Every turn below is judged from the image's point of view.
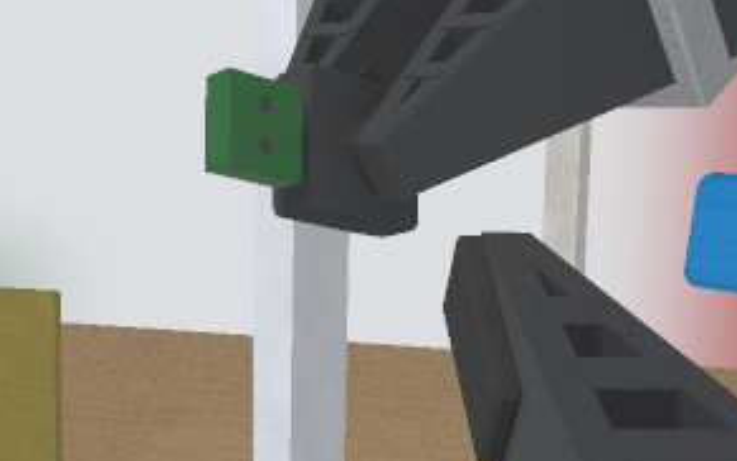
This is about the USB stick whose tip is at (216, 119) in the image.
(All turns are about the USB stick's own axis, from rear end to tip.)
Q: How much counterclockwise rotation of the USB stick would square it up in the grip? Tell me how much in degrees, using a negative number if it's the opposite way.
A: -14
